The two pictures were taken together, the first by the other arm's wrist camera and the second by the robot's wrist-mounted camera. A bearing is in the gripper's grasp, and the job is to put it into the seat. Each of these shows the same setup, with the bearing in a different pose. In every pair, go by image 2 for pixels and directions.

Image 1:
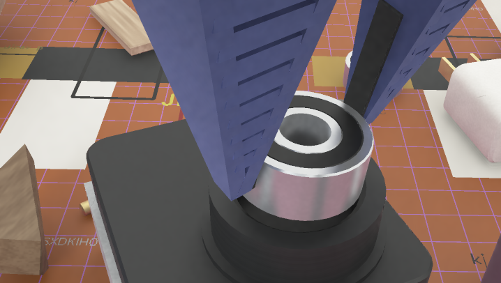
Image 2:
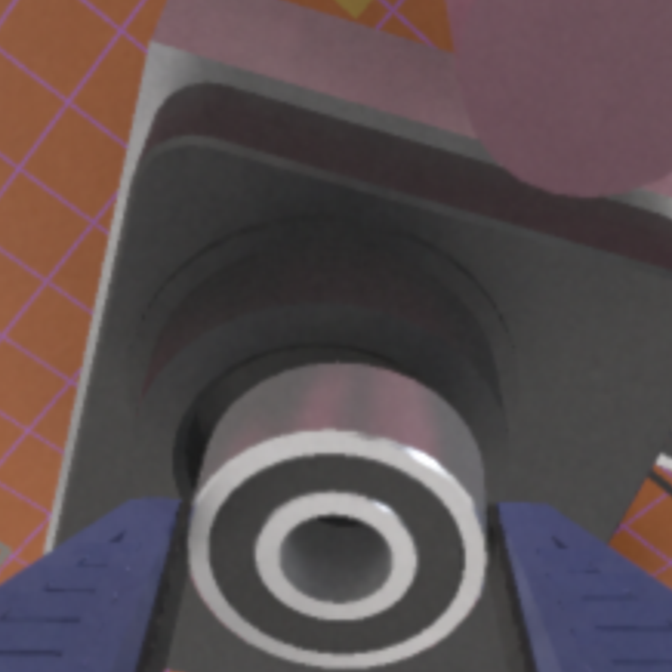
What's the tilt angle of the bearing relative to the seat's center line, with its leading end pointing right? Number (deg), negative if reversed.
3

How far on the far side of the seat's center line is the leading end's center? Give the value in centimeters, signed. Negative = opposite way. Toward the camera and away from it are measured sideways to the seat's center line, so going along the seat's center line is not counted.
-0.2

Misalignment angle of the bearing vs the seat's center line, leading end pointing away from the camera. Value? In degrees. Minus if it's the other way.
2
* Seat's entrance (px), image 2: (320, 470)
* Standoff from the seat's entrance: 0.5 cm

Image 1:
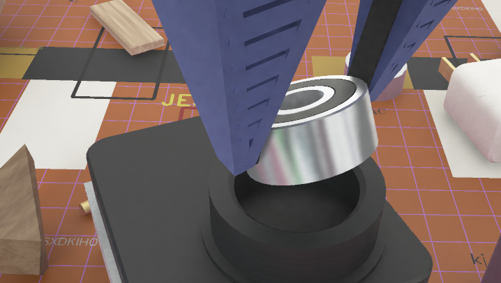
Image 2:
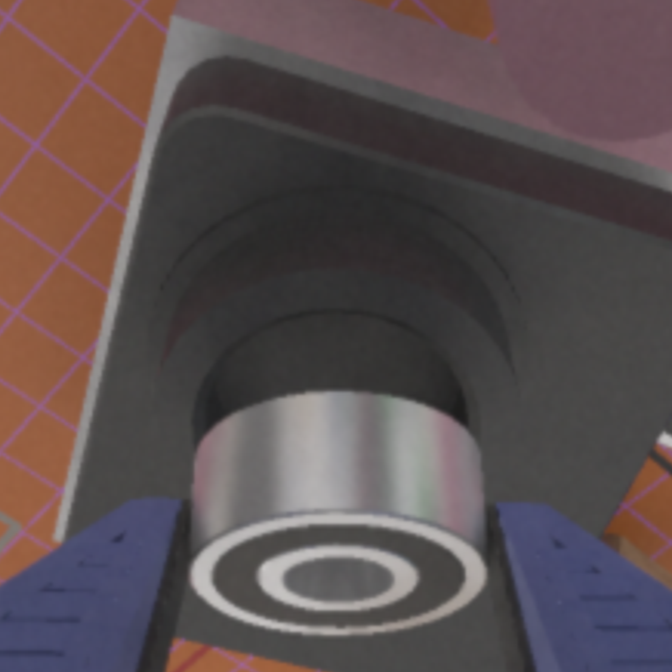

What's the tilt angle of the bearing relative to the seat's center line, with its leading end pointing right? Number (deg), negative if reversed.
-1

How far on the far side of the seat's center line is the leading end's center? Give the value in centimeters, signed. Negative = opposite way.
-0.3

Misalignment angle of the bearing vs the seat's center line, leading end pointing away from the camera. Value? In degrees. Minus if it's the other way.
-24
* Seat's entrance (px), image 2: (336, 435)
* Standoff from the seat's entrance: 1.0 cm

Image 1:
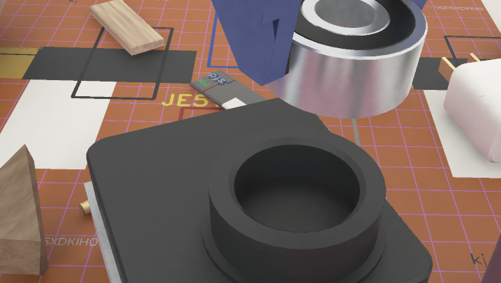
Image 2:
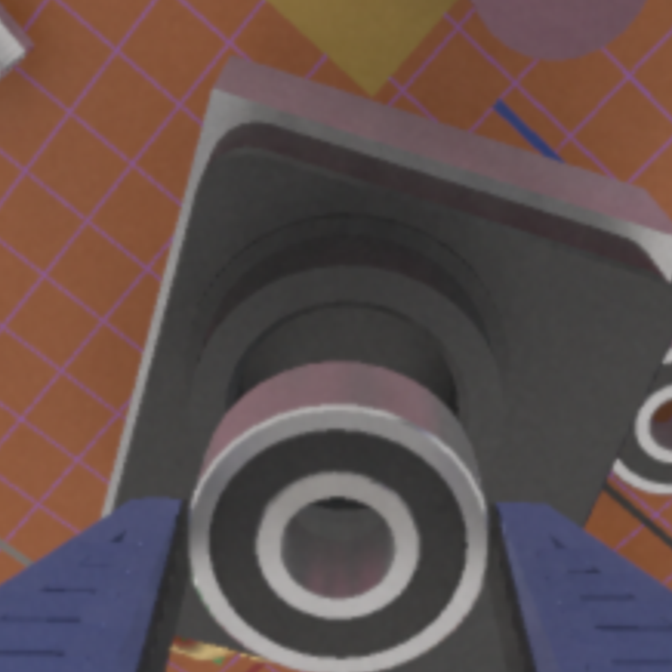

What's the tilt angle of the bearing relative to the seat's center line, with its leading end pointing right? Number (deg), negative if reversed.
1

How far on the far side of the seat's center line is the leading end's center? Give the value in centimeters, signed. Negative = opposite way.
-0.6

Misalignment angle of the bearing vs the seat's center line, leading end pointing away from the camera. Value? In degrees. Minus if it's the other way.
3
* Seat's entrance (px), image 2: (346, 417)
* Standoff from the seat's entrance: 2.9 cm

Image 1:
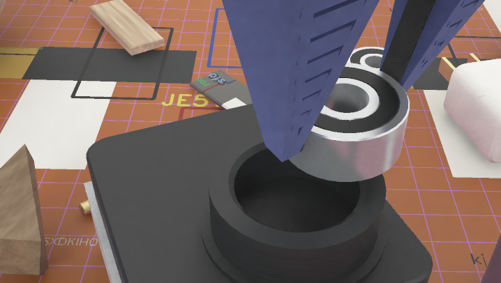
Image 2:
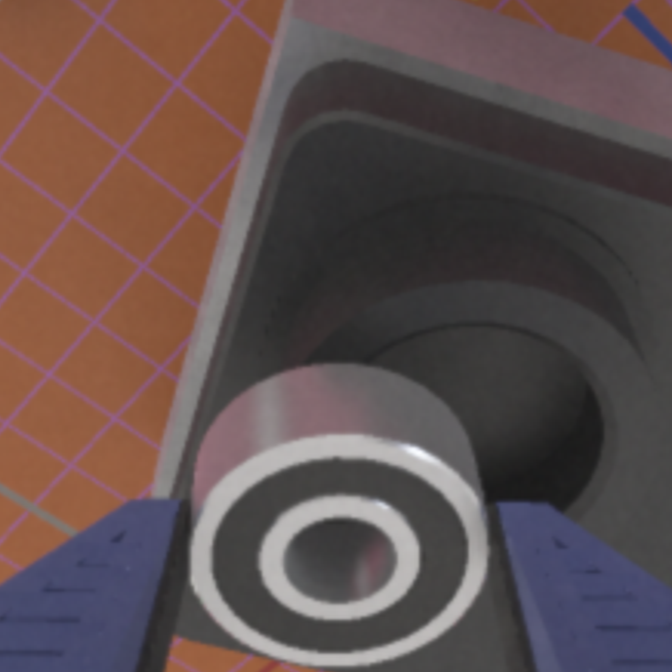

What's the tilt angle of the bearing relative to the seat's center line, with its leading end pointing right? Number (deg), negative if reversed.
-3

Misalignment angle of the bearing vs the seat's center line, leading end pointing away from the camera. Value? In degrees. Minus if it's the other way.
0
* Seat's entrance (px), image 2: (466, 453)
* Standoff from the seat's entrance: 0.5 cm
